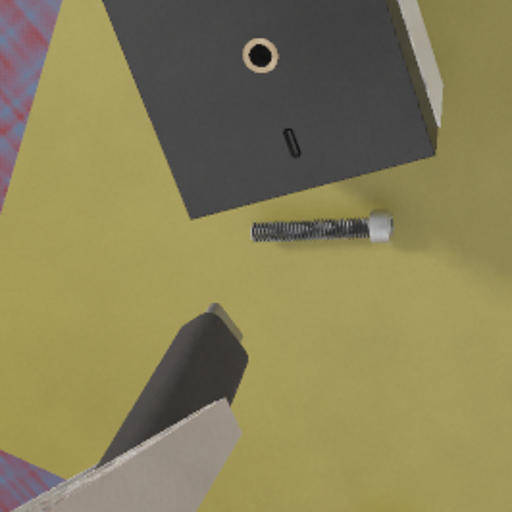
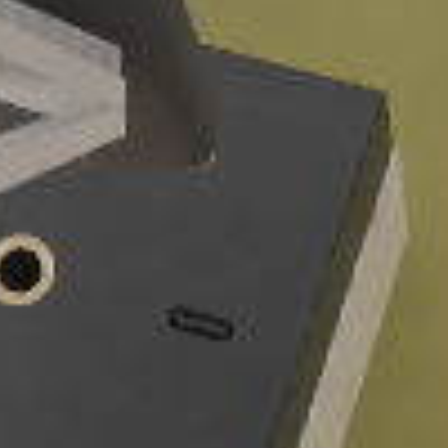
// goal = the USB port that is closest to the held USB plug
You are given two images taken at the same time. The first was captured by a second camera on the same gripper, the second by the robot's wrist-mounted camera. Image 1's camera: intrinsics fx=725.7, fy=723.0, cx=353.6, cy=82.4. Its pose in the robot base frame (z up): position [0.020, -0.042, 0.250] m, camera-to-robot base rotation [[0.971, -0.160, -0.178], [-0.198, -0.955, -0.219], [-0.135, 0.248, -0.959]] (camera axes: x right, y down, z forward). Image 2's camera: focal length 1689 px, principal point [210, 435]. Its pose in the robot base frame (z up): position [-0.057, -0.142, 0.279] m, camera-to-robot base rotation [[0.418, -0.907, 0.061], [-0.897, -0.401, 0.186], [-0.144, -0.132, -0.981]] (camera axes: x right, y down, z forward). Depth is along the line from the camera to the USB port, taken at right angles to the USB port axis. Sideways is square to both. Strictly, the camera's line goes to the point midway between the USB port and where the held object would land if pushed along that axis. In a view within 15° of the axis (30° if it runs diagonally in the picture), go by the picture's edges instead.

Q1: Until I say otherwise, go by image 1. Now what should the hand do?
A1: Tilt the held USB plug's tail end 4° further from the camera, pivoting on its leading end. Turn it 17° clockwise, as seen from its tail end. Move the held USB plug 0.71 cm to the left and 0.37 cm nearer to the camera. Then push it straight in.

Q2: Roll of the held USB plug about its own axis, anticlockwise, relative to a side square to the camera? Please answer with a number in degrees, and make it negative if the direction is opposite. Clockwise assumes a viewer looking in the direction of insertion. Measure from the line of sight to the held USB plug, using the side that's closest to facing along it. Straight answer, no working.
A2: -29
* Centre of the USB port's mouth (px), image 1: [292, 143]
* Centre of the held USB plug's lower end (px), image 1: [225, 322]
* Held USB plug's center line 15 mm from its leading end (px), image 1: [199, 375]
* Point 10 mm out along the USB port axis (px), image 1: [283, 156]
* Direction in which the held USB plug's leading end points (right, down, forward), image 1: [0.09, -0.20, 0.98]
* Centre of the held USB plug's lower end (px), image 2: [165, 156]
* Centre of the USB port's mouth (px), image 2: [200, 323]
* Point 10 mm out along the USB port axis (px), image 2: [187, 307]
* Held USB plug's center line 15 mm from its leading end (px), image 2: [128, 83]
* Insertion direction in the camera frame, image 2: [0.14, 0.13, 0.98]
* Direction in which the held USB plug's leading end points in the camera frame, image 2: [0.16, 0.20, 0.97]
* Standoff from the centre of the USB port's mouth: 7.14 cm
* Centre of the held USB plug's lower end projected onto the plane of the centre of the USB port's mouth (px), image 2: [263, 325]
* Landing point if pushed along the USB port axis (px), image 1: [309, 168]

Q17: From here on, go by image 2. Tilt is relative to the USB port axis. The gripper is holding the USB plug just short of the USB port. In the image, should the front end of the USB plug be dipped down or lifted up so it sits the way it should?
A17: up
